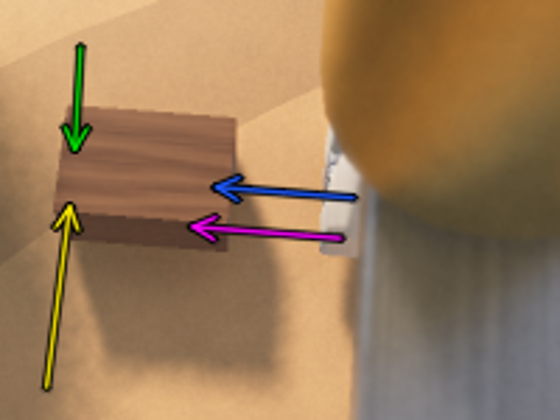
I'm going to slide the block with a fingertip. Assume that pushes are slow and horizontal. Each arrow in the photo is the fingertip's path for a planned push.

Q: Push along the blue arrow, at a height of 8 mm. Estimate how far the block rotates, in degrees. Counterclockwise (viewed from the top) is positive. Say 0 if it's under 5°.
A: 0
